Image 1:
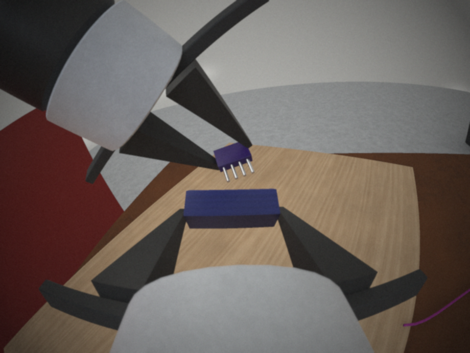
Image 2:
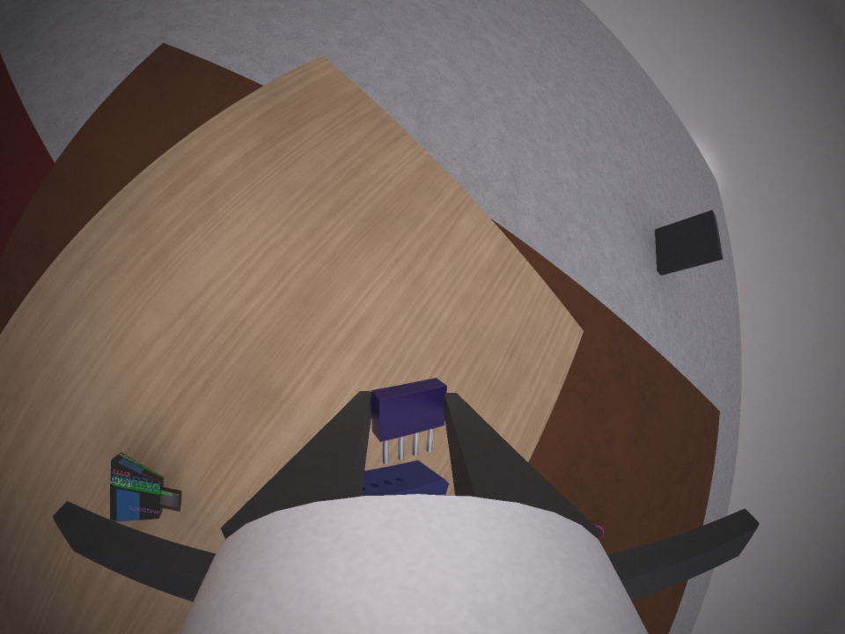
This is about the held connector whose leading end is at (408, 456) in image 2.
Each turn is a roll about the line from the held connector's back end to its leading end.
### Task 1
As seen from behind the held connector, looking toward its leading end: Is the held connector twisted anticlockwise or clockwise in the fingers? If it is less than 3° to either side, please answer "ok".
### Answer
Anticlockwise
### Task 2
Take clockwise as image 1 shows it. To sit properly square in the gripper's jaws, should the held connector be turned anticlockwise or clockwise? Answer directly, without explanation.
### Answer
Anticlockwise
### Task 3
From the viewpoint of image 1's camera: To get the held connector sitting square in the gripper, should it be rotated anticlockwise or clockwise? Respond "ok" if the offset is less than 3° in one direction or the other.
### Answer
Anticlockwise
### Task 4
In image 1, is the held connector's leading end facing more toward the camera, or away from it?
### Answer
Toward
